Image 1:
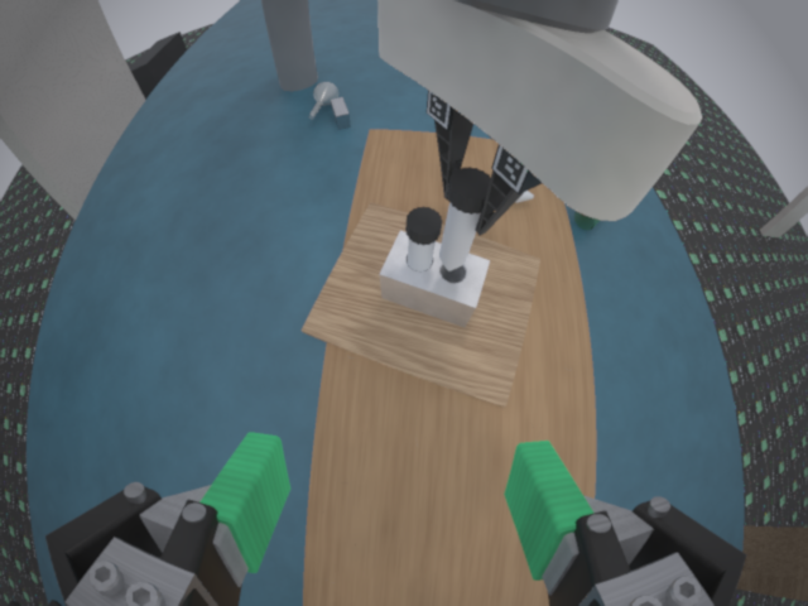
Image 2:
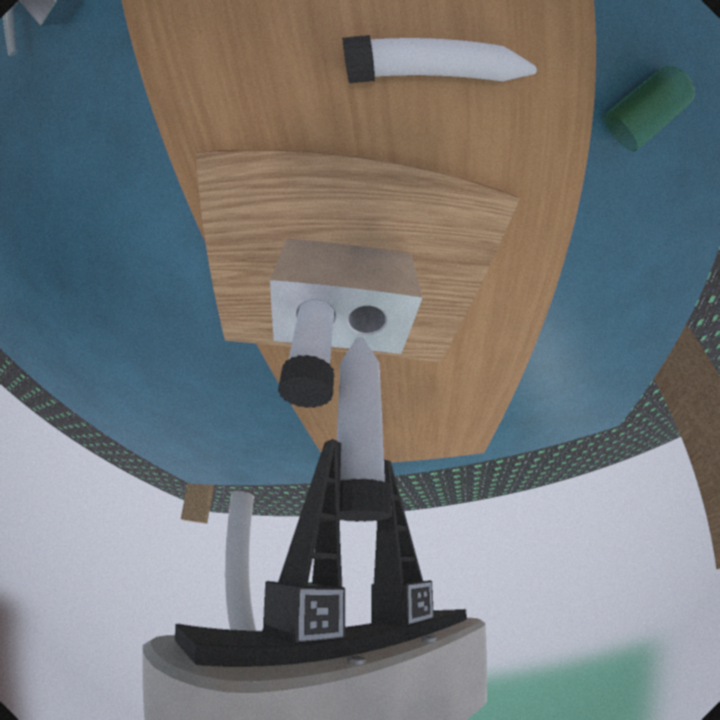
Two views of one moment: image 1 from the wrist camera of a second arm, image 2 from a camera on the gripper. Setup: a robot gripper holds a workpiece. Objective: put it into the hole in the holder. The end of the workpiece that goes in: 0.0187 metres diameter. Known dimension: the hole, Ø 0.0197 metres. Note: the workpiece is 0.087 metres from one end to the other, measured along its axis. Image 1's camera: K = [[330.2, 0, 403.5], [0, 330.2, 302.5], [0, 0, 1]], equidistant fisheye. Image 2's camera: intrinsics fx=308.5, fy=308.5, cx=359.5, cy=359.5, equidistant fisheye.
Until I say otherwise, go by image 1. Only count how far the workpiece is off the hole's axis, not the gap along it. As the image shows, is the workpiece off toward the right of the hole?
No
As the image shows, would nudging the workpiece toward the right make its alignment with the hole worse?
No
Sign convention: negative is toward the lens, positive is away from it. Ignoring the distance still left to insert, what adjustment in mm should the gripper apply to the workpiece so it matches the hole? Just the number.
4.4
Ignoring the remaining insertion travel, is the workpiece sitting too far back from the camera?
No.
